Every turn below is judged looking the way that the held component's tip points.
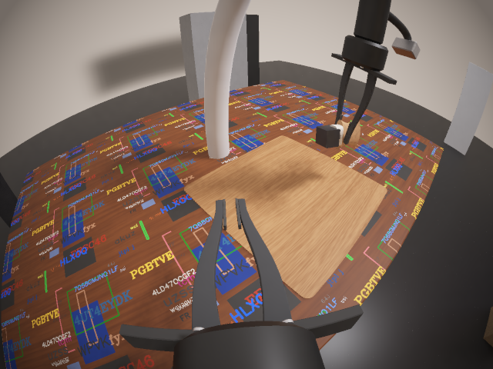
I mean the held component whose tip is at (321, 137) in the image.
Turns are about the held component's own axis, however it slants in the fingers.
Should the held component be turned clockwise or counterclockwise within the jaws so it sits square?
counterclockwise

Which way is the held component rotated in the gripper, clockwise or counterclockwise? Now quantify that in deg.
clockwise, 17 degrees
